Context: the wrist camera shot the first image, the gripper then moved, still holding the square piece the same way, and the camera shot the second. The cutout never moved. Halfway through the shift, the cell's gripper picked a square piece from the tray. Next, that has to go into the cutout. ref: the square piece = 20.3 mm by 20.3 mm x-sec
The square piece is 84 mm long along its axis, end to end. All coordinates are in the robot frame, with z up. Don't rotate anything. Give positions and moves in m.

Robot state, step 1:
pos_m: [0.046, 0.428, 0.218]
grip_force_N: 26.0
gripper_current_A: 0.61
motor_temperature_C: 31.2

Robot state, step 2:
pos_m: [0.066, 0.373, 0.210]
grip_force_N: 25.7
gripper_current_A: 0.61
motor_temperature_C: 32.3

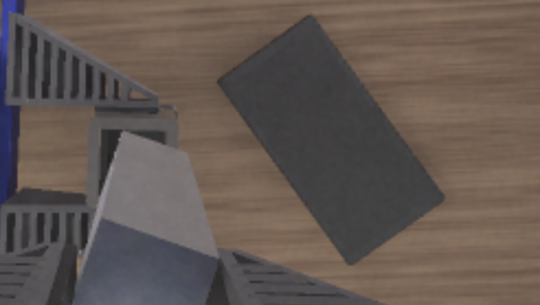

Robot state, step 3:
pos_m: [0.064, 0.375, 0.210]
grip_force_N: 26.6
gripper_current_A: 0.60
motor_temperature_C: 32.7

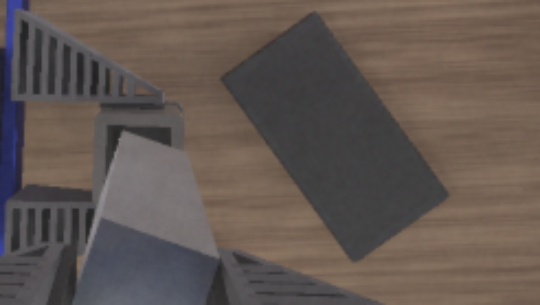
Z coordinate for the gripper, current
0.210
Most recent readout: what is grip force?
26.6 N
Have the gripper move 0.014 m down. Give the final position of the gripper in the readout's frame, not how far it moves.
[0.064, 0.375, 0.196]
